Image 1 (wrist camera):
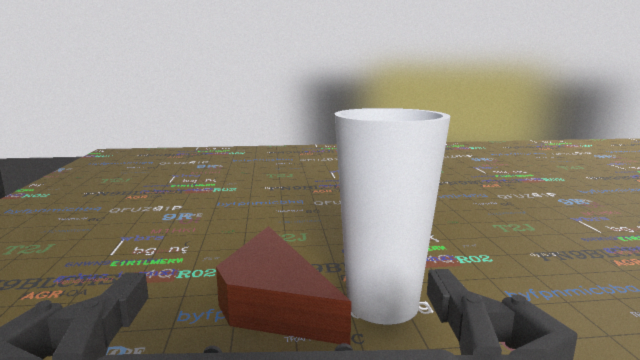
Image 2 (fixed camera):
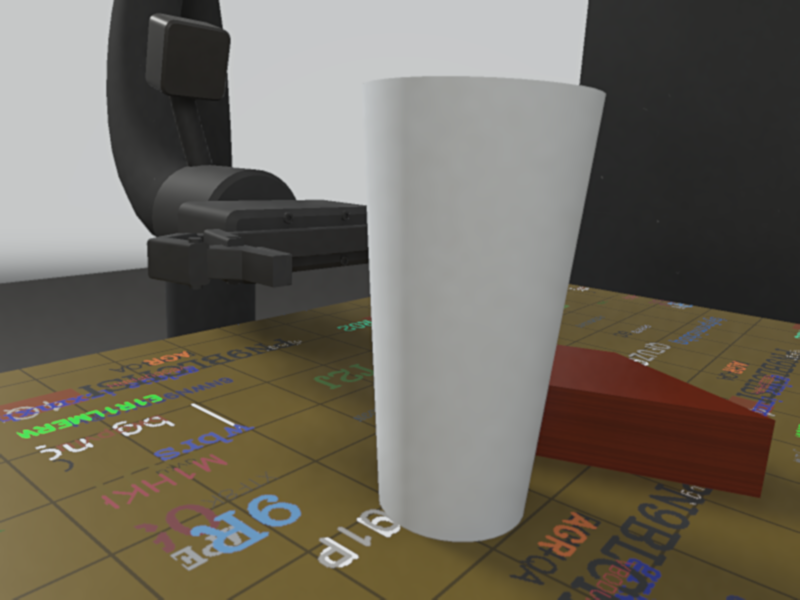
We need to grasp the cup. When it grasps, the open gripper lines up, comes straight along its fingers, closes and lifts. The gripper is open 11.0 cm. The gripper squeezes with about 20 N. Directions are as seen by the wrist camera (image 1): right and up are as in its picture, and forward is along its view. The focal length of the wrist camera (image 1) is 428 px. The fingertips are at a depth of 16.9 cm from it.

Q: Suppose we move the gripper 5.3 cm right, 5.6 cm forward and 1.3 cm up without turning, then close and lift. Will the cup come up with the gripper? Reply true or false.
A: false

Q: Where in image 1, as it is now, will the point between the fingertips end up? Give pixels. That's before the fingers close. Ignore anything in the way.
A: (396, 233)

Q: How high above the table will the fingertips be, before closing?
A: 5.4 cm

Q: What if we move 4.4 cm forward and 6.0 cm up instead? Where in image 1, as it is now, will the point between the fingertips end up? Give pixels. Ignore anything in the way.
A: (295, 141)

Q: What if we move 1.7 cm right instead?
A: (332, 283)

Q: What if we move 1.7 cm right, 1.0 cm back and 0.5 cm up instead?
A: (333, 277)

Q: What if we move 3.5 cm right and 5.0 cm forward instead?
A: (363, 259)

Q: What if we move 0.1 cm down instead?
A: (288, 286)

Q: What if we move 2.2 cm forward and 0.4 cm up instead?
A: (292, 261)

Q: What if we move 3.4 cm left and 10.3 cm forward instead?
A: (246, 244)
